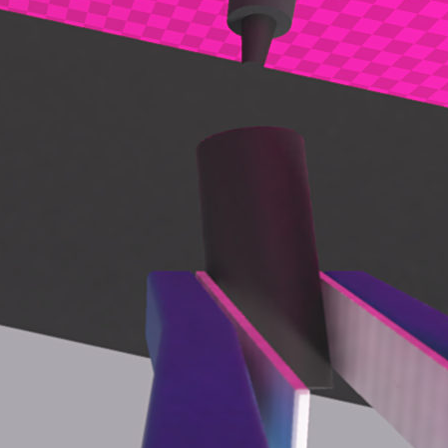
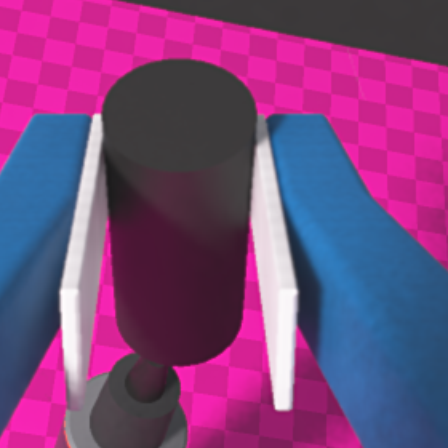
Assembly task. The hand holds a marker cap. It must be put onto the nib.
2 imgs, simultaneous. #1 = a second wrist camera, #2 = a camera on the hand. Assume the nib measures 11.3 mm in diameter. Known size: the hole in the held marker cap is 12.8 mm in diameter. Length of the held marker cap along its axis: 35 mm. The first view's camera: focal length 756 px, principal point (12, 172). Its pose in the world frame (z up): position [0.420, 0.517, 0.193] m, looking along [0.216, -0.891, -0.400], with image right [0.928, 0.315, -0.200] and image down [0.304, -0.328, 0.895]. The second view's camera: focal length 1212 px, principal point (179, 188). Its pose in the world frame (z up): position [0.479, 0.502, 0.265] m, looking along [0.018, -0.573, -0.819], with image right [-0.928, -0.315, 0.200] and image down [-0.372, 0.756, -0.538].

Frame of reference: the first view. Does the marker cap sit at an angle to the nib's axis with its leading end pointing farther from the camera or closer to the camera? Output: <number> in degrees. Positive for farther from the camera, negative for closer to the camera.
-5
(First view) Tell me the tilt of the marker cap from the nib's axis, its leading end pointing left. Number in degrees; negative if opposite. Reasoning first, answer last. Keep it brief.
Leading end at (248, 144)
20 mm back along its center line: (261, 276)
If it were straight, that would be at (231, 272)
The difference has a component of 31.0 px right
At about 7.4 px/mm, that's 31.0 / 7.4 = 4.2 mm
Its tail end leans asin(4.2 / 20) = 12° that way, so its leading end points left
So: 12
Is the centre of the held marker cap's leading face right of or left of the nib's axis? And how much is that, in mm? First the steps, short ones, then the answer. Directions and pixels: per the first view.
Leading end at (248, 144), nib at (252, 66)
Gap along the axis ≈ 14.5 mm
Pushed straight on, it lands at (259, 60)
Its miss has a component of 5.8 px right
Scale that way ≈ 6.61 px/mm
Offset = 5.8 / 6.61 = 0.9 mm
So: right, 0.9 mm
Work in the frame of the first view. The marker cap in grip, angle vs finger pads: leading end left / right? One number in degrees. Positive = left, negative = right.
0
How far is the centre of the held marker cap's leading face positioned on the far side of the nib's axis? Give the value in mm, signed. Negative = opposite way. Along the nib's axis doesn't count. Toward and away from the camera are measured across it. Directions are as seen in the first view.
-2.1
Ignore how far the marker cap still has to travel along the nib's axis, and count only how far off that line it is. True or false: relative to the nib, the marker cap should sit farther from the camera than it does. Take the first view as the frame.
True
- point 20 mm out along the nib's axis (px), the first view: (236, 182)
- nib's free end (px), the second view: (157, 355)
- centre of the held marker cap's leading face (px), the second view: (179, 313)
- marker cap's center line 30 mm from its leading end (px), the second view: (179, 148)
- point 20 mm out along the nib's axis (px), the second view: (192, 273)
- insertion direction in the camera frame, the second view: [-0.22, 0.60, 0.77]
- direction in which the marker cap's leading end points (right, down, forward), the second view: [0.00, 0.64, 0.77]
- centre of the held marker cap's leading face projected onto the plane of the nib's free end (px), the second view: (154, 370)
